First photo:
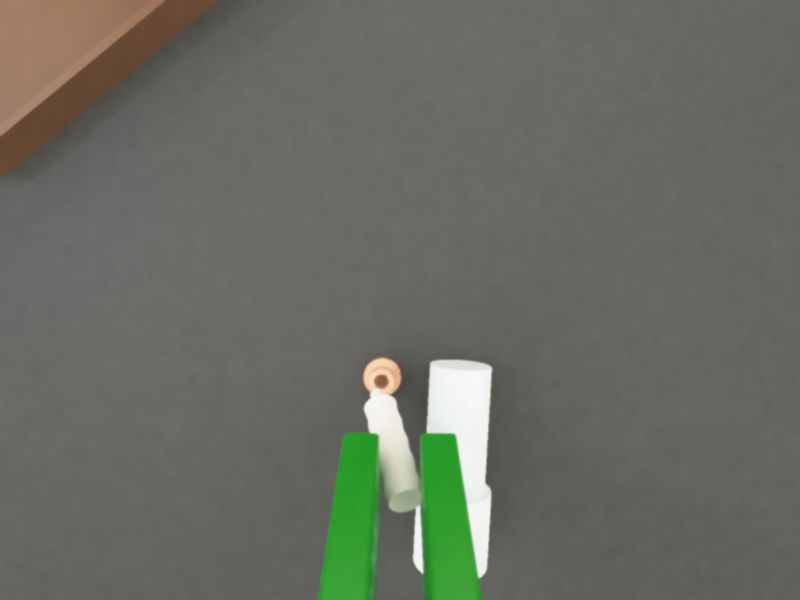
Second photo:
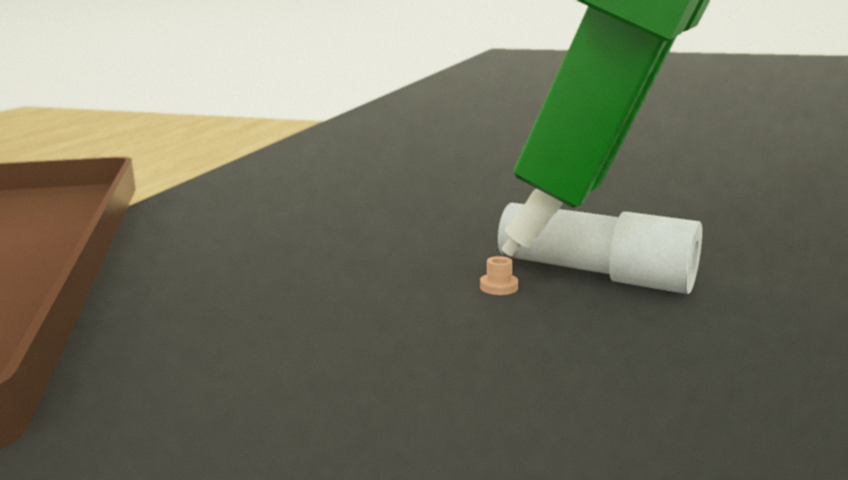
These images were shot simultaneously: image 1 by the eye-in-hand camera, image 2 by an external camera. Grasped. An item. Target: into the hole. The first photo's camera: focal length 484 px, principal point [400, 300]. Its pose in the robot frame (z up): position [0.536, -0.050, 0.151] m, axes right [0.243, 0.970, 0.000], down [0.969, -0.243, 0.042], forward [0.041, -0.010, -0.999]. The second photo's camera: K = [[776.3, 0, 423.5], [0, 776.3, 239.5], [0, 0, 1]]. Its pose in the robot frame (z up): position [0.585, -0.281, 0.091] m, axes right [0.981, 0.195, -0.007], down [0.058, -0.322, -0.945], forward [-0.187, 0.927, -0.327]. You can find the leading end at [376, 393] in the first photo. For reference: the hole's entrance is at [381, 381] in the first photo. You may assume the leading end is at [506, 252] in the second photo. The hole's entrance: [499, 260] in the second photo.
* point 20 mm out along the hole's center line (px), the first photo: [378, 398]
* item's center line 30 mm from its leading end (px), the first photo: [401, 481]
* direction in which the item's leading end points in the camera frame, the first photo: [-0.23, -0.55, 0.80]
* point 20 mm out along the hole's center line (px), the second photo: [501, 196]
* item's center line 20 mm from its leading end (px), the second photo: [547, 198]
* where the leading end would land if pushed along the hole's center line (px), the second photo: [506, 263]
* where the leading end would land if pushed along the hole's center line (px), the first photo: [377, 390]
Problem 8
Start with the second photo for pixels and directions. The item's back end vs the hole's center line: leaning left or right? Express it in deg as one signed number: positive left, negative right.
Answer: -34
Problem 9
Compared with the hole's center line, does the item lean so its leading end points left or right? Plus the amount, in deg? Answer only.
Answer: left, 34 deg
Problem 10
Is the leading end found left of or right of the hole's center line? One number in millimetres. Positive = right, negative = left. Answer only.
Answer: 2.0
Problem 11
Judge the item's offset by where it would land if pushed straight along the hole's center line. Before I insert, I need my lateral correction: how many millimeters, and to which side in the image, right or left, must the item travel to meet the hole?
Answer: 2.0 mm, left
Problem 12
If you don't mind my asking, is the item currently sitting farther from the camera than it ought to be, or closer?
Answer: closer
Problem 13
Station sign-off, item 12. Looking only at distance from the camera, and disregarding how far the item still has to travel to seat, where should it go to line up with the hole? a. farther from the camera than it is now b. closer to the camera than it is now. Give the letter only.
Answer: a
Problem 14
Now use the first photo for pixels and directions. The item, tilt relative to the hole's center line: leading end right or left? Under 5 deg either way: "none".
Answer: left
